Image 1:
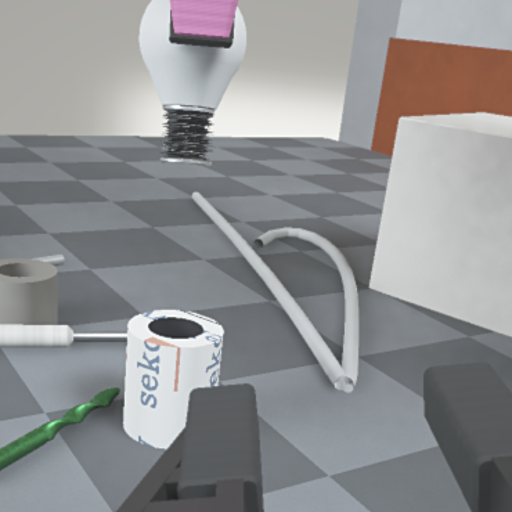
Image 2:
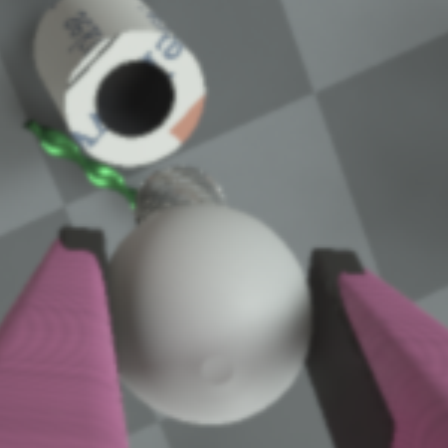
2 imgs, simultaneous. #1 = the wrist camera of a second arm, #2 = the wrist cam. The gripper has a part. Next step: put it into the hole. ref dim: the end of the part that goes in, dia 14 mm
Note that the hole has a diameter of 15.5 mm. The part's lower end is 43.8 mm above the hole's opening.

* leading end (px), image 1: (185, 163)
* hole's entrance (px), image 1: (175, 327)
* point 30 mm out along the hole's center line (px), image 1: (183, 221)
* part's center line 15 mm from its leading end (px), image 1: (189, 103)
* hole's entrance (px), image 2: (135, 99)
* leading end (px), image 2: (178, 205)
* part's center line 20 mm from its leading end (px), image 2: (194, 271)
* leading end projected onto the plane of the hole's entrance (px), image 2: (107, 100)
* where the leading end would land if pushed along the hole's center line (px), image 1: (174, 320)

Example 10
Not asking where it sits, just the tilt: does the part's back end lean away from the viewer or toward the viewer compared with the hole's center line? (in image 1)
away

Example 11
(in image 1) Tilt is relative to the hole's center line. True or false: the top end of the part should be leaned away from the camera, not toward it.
False

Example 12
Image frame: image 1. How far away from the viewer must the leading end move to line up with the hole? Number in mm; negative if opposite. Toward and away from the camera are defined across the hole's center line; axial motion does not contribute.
-5.2

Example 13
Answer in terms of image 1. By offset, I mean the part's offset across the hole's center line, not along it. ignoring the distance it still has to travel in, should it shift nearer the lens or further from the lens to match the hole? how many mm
nearer the lens, 5.2 mm
